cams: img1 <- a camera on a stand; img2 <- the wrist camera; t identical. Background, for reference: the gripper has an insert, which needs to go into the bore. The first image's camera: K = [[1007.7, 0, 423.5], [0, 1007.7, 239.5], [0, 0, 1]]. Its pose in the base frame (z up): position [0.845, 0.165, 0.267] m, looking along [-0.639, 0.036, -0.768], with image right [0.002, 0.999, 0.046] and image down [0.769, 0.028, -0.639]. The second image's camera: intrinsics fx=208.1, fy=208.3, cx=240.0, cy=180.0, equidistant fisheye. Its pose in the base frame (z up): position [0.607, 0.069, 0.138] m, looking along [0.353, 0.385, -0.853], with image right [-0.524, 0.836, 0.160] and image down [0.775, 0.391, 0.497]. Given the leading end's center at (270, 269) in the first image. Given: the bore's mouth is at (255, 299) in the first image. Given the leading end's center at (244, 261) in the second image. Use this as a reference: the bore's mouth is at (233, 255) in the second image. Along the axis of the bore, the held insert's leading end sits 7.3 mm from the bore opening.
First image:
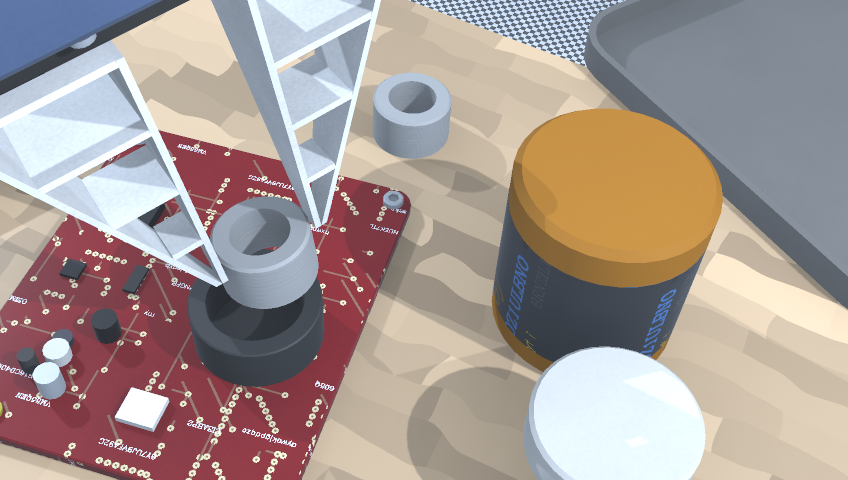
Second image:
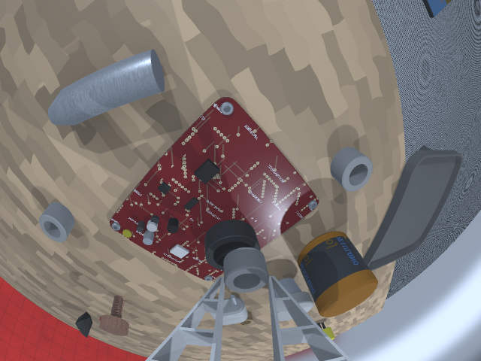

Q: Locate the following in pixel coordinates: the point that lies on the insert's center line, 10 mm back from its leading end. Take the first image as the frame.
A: (263, 244)
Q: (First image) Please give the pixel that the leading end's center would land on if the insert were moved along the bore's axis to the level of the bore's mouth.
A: (272, 286)
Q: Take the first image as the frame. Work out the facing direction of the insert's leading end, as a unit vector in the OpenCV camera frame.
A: [0.06, 0.64, 0.76]
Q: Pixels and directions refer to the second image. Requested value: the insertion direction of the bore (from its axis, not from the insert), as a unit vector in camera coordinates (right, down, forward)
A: [-0.16, -0.50, 0.85]
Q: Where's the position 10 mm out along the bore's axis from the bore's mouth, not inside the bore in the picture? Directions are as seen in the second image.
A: (235, 267)
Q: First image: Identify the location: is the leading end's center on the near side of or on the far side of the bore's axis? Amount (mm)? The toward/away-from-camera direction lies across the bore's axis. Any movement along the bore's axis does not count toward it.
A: 3.4 mm to the far side
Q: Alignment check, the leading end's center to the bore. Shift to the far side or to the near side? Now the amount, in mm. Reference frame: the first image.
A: 3.4 mm to the near side
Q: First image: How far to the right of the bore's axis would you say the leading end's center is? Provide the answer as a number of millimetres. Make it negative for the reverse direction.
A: +4.8
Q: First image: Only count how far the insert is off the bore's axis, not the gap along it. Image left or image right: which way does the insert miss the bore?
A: Image right
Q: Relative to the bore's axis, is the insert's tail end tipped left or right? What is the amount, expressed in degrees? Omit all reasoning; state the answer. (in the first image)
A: 6° left
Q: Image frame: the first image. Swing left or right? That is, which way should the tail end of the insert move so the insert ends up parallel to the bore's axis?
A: right
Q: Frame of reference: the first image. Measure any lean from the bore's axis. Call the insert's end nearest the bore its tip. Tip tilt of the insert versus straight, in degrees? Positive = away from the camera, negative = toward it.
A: -2°
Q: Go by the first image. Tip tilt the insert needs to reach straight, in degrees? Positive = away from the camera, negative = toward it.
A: +2°
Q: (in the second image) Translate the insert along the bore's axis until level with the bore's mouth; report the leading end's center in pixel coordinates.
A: (242, 252)
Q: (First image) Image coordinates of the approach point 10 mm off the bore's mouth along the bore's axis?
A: (251, 276)
